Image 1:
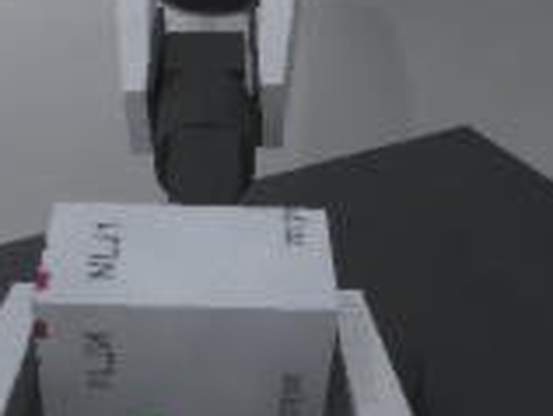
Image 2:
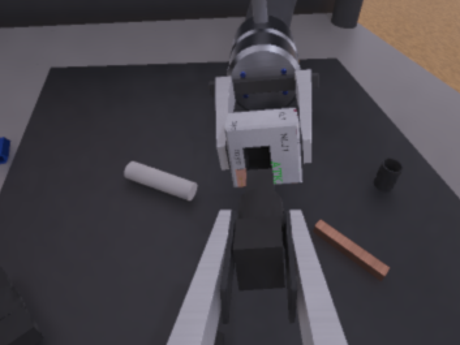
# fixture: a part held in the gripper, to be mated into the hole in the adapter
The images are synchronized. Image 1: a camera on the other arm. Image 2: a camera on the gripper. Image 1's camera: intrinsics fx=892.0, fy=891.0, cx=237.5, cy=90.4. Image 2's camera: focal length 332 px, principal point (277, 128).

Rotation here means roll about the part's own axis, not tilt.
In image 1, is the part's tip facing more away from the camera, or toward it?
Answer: Toward

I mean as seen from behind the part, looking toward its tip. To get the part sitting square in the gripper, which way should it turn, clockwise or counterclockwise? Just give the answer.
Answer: Clockwise

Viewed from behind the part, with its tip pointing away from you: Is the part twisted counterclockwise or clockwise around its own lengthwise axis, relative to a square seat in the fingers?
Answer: Counterclockwise
